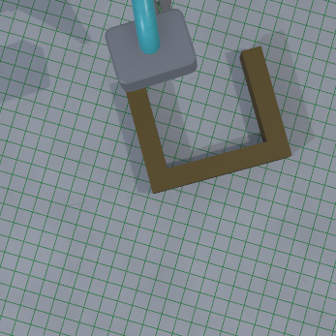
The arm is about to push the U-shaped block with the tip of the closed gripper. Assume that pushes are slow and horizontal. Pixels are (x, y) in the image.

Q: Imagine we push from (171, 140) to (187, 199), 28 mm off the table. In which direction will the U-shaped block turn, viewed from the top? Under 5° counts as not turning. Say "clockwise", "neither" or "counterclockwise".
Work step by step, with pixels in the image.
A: In the image, it goes mostly down.
The center of mass is at (210, 134).
The push's line passes left of the center of mass.
Pushing down, left of the center of mass, turns it counterclockwise.
Answer: counterclockwise
